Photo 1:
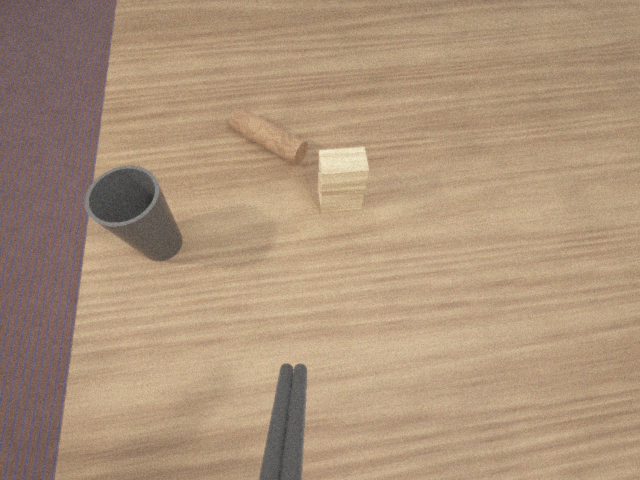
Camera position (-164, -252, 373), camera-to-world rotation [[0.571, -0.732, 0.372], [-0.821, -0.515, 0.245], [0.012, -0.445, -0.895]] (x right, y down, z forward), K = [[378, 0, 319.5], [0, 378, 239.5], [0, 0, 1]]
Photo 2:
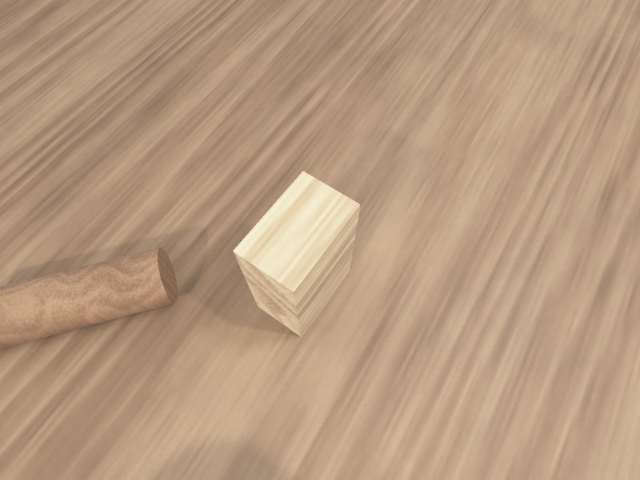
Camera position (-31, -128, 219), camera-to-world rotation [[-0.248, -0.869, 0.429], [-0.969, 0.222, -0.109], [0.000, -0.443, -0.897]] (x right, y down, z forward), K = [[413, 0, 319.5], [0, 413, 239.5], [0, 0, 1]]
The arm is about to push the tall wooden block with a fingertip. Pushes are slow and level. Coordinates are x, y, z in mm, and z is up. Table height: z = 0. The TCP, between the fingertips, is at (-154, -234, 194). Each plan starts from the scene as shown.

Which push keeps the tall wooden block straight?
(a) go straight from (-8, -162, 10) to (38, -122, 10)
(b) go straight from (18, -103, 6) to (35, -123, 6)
(b)
